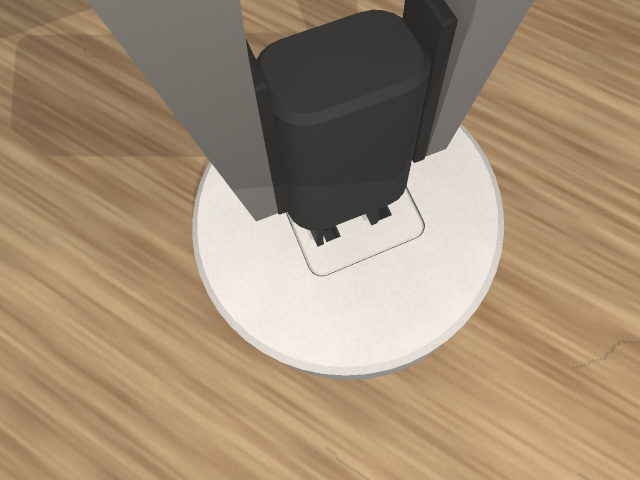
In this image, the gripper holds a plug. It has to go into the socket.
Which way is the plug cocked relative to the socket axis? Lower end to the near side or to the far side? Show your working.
If it were straight, the plug would be seen about 18° from end-on
It's seen about 27° from end-on
Its tail end leans 27 - 18 = 9° to the far side, so its lower end points to the near side
Answer: Near side
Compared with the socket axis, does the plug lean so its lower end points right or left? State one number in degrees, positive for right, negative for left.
-4
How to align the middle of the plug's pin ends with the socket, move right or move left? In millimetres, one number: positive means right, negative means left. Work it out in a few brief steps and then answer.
Lower end at (341, 223), socket at (352, 212)
Gap along the axis ≈ 5.6 mm
Pushed straight in, it lands at (343, 231)
Its miss has a component of 11.2 px left
Scale that way ≈ 4.37 px/mm
Offset = 11.2 / 4.37 = 2.6 mm
Answer: 2.6
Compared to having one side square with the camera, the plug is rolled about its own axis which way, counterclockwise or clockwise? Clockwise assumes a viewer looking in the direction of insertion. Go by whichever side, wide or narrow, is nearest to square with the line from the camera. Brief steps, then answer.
Across its lower end, its midline runs from (312, 235) to (371, 212)
Square to the camera, that would run from (309, 223) to (374, 223)
So it's rolled about 24° counterclockwise
Answer: Counterclockwise
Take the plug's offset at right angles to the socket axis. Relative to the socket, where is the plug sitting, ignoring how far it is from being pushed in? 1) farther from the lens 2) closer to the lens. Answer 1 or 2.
2
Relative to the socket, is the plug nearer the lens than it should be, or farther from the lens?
Nearer
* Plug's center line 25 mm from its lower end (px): (342, 161)
